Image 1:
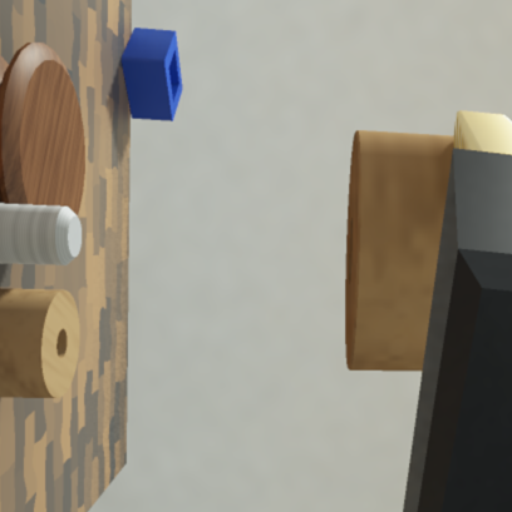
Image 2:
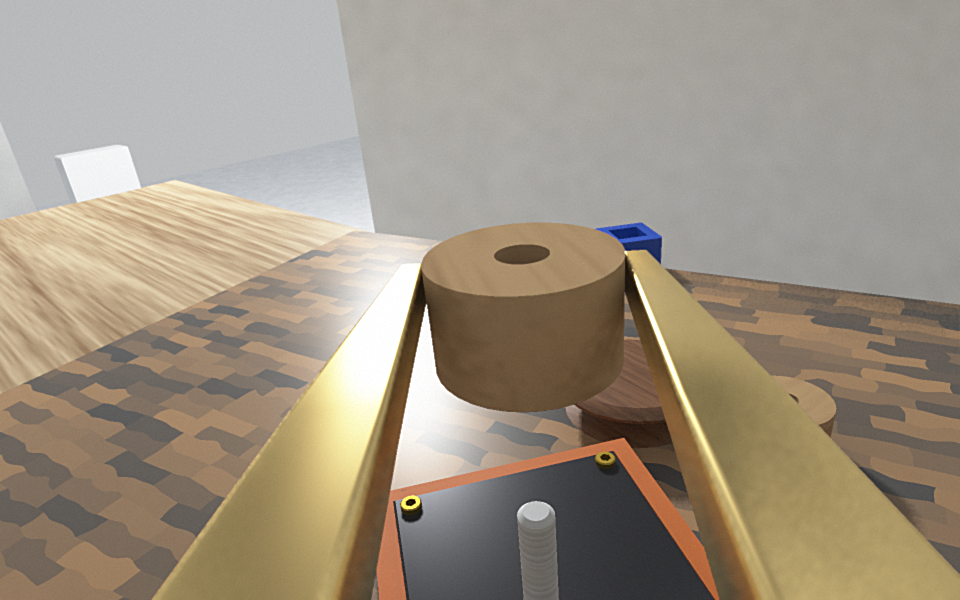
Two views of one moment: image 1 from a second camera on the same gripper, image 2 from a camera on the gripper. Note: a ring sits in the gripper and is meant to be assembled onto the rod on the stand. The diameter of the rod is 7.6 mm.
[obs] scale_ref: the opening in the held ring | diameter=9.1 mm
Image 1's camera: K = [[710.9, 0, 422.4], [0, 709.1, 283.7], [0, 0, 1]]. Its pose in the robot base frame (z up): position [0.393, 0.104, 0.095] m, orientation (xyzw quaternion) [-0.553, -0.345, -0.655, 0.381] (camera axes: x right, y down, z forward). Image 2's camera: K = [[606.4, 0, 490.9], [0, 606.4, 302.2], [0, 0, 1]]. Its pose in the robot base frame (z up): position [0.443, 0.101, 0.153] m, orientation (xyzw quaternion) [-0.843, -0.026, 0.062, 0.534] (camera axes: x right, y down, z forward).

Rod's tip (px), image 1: [75, 236]
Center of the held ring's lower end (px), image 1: [350, 251]
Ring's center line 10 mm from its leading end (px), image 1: [423, 253]
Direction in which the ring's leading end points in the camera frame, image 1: [-0.99, -0.03, -0.15]
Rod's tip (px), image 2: [535, 510]
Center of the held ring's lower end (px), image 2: [528, 358]
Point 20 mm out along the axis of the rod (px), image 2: [530, 429]
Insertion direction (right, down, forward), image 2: [0.08, 0.90, 0.42]
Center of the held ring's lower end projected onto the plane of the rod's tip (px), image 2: [537, 512]
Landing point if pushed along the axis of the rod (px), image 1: [74, 240]
